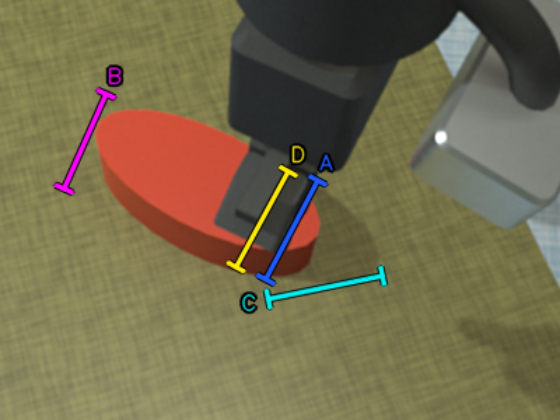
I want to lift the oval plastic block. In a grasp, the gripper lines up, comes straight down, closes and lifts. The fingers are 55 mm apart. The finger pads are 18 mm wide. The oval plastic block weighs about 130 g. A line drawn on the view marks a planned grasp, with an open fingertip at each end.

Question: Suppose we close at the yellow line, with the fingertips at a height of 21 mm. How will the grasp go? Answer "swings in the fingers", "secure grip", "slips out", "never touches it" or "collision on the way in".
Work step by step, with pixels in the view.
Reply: Open fingertips: (236, 267) and (288, 171)
Way in: clear.
The fingers overlap it by 12 mm from their tips.
Width at the pads: 45 mm
Once gripped, the pads press on it about 10° from head-on.
Weight: about 130 g
Center of mass: (205, 193), 31 mm horizontally from the middle of where it's gripped
The pads can hold that.
Answer: secure grip
